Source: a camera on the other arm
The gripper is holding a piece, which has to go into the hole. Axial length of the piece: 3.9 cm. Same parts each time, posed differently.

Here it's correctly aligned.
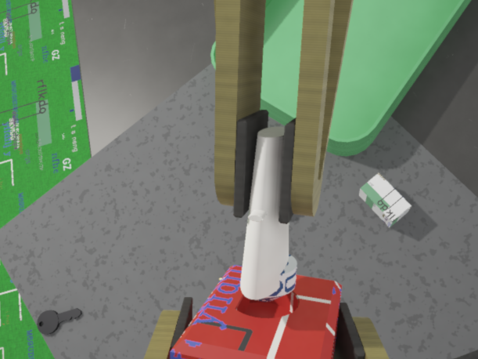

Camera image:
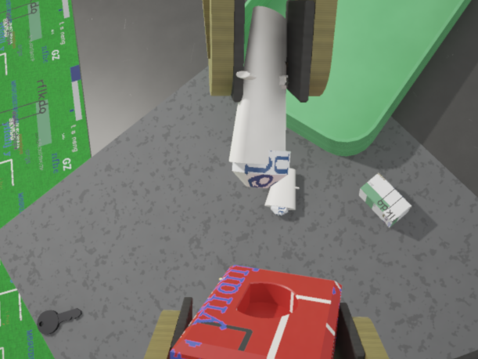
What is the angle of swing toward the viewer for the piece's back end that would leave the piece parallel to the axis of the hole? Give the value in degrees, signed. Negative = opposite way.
11
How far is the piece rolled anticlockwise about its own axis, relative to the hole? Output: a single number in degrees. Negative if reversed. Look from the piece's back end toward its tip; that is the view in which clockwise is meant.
-8
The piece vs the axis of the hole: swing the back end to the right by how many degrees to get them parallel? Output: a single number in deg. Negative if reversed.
-1
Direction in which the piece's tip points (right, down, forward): [-0.08, 0.99, 0.07]
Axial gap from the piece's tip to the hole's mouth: 2.62 cm

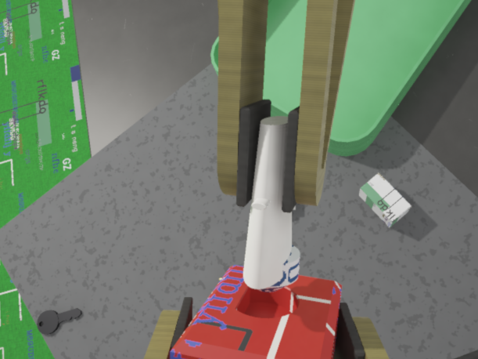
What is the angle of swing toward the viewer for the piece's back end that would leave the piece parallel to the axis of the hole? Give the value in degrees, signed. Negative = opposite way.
0
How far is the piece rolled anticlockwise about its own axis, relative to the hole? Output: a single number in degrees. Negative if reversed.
0
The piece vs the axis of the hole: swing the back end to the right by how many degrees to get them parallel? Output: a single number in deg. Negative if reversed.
0
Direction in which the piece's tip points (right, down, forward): [-0.05, 0.97, 0.26]
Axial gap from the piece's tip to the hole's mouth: 0.35 cm

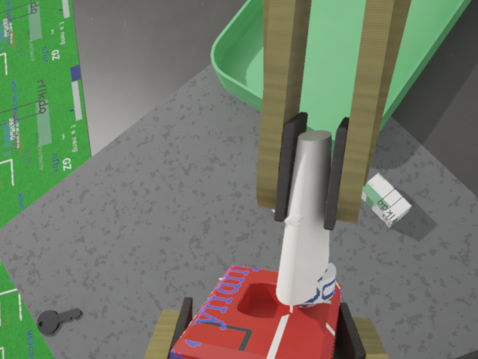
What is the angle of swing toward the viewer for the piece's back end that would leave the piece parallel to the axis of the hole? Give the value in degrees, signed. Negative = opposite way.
0
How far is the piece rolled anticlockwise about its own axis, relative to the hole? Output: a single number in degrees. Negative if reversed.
-8
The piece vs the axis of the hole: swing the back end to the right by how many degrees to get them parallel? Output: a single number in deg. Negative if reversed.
0
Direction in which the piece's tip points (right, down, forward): [-0.05, 0.96, 0.26]
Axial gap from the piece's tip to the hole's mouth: 0.10 cm

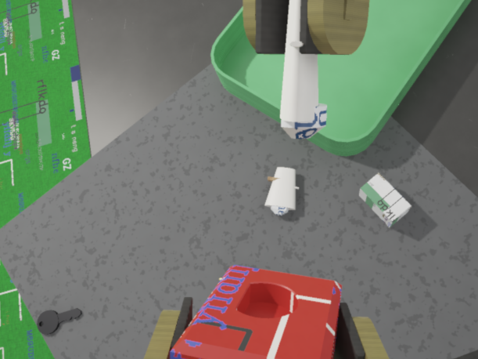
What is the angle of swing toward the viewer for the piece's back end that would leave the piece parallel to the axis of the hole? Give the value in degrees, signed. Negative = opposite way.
1
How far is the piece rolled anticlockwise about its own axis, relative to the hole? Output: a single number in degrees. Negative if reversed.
3
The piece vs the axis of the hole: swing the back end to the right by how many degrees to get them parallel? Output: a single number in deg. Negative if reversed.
2
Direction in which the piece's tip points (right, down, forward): [-0.01, 0.97, 0.24]
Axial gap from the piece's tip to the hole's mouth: 3.49 cm

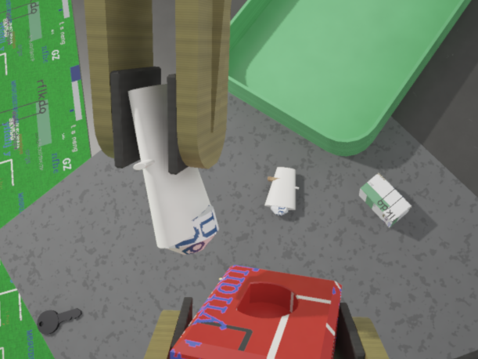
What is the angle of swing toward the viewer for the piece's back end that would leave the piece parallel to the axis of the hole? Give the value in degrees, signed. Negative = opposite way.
4
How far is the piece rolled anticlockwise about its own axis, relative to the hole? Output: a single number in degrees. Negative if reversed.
0
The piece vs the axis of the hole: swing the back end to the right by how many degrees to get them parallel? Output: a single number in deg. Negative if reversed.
16
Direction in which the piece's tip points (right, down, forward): [0.23, 0.95, 0.19]
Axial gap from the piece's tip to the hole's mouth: 1.01 cm

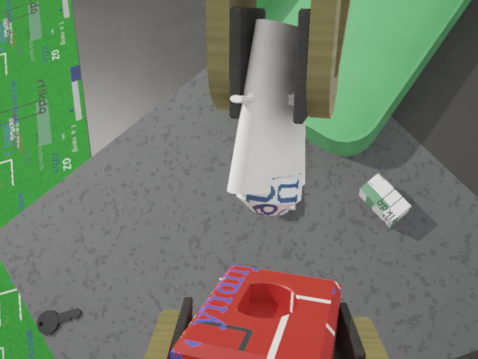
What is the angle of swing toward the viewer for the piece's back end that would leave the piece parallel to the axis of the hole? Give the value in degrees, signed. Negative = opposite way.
5
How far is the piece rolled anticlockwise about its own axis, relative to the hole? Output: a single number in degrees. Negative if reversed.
-24
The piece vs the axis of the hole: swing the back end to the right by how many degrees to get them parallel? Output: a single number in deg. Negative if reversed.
-1
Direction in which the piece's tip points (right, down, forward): [-0.07, 0.98, 0.17]
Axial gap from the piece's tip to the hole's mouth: 2.30 cm

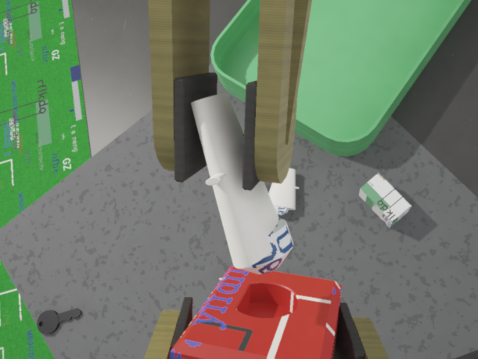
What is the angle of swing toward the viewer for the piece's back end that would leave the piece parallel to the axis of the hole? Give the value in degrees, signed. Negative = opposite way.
5
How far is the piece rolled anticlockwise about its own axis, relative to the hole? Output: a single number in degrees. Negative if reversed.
0
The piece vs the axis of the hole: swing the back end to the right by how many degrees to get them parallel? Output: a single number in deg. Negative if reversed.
21
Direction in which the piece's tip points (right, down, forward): [0.31, 0.94, 0.15]
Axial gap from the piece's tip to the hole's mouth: 1.05 cm
